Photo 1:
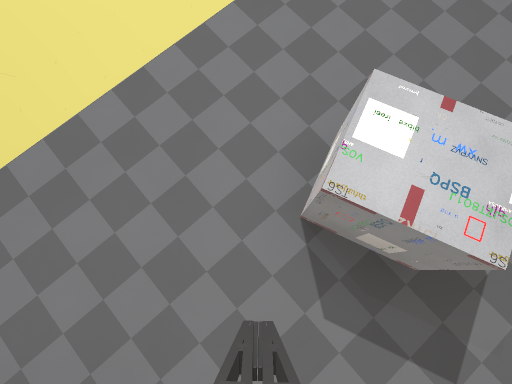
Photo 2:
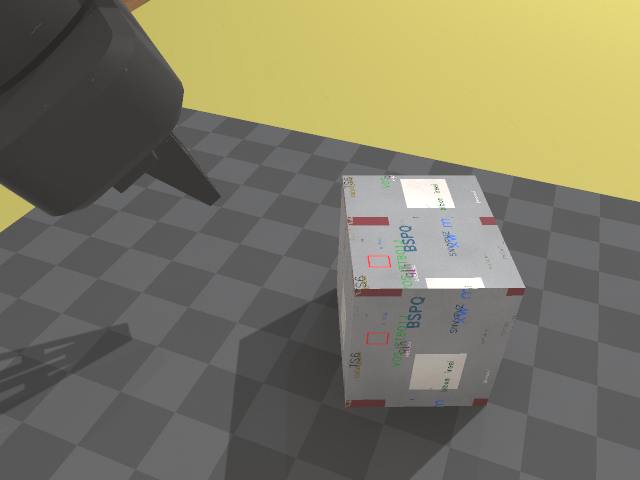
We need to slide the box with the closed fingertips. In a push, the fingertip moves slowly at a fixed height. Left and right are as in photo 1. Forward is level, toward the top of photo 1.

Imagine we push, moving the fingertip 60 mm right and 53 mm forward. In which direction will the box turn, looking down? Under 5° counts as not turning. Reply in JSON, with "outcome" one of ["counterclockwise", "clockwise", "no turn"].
{"outcome": "no turn"}
